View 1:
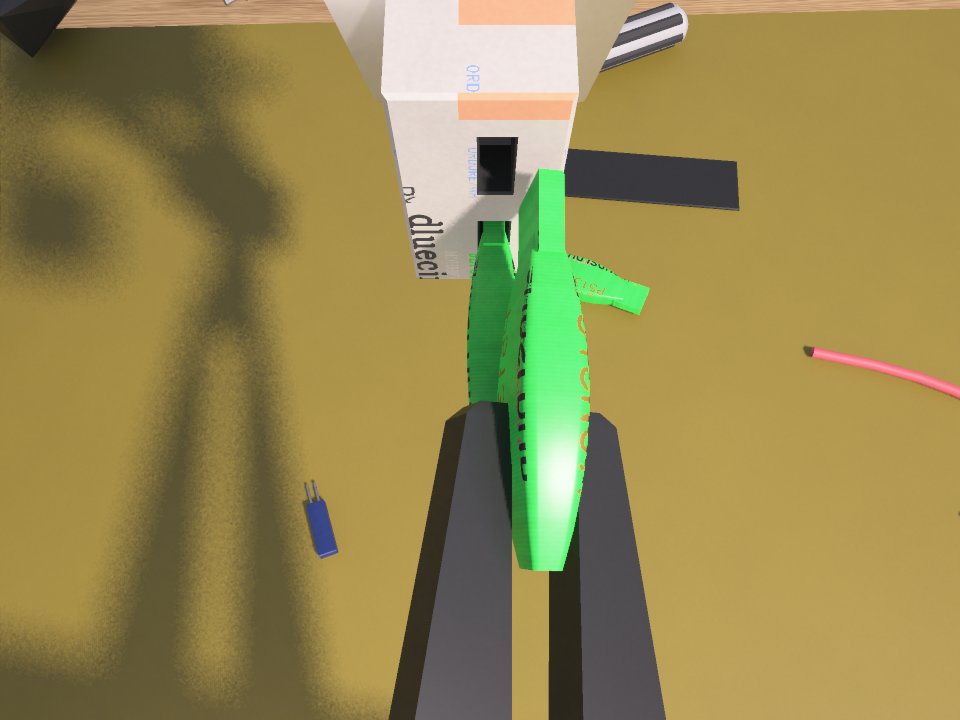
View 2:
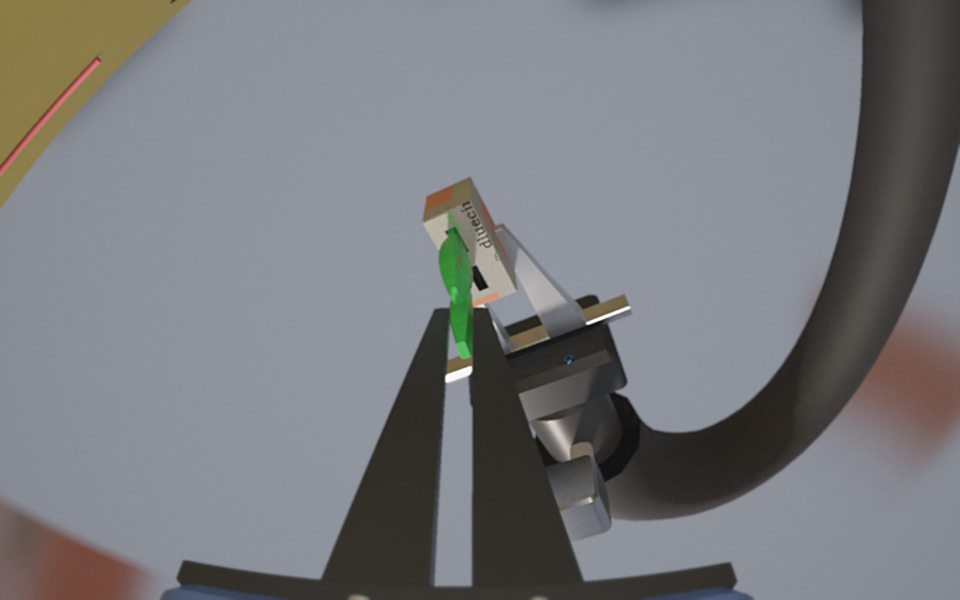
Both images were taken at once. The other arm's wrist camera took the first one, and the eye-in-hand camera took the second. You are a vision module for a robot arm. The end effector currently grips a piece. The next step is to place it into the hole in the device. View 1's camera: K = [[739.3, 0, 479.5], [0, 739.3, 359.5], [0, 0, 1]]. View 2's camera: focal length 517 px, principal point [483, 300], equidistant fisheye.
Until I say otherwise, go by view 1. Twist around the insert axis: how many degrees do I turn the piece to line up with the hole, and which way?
10°, counterclockwise
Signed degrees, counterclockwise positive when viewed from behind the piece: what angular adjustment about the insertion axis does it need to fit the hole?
+10
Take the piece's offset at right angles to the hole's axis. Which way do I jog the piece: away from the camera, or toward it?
toward
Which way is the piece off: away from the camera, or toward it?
away
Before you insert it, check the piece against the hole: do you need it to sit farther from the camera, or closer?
Closer
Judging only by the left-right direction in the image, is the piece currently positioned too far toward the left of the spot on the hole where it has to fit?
No
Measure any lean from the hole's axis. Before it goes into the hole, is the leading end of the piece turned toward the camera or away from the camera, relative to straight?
toward
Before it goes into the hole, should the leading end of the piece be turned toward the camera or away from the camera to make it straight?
away
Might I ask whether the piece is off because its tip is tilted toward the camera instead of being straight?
Yes
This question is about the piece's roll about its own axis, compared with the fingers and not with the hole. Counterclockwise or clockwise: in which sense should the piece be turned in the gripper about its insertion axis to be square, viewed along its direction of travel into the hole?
Clockwise
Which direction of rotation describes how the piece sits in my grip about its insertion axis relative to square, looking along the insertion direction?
Counterclockwise
